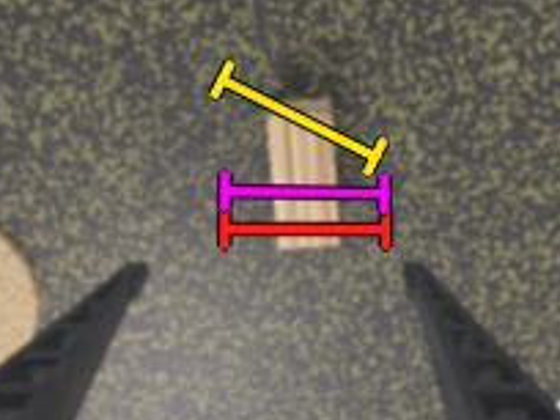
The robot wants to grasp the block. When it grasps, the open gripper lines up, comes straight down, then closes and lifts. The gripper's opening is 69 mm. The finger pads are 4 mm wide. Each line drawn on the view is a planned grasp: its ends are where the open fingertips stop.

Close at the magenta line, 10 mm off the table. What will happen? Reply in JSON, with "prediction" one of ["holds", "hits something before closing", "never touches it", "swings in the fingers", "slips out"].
{"prediction": "holds"}
